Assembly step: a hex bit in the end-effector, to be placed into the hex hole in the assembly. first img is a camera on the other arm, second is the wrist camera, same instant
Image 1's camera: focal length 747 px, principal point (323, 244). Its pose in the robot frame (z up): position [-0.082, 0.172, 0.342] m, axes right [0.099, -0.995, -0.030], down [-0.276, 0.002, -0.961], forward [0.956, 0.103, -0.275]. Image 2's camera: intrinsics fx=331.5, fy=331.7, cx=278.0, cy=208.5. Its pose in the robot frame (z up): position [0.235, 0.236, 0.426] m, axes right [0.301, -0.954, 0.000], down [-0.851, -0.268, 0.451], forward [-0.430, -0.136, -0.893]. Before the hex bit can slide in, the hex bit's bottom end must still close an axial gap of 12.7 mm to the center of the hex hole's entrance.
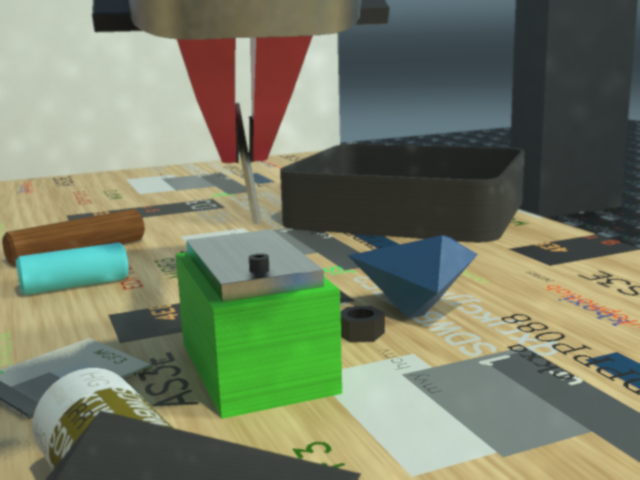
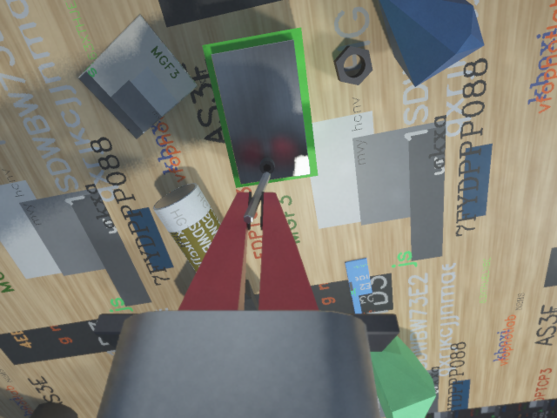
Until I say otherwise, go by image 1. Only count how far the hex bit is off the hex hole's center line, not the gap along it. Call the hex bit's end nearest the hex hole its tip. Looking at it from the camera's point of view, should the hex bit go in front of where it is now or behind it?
front
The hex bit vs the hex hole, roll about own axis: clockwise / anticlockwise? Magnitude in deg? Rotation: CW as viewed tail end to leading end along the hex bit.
Hard to tell from this view: probably between 18 degrees clockwise and 16 degrees anticlockwise. A closer look or another angle would help.
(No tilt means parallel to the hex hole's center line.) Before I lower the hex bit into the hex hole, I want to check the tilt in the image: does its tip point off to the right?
Yes
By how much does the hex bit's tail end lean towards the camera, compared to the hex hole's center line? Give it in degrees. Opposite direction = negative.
2
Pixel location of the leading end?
(257, 222)
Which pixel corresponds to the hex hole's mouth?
(258, 256)
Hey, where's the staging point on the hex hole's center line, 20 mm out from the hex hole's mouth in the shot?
(255, 203)
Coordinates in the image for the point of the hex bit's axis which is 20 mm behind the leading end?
(247, 169)
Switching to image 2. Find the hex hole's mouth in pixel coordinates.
(267, 167)
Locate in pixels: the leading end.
(266, 175)
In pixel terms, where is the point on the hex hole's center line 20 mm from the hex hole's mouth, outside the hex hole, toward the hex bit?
(265, 182)
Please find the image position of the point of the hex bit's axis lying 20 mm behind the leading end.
(259, 192)
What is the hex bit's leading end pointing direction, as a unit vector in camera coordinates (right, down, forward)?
[0.13, -0.46, 0.88]
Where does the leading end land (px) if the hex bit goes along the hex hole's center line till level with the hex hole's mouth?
(267, 166)
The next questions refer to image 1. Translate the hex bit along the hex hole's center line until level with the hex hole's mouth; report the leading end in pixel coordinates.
(259, 255)
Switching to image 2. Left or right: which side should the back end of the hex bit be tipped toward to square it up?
Right
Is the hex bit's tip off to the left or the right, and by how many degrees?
The right, 7°
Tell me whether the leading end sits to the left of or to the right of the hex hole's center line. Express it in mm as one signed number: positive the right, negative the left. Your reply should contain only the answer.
0.2
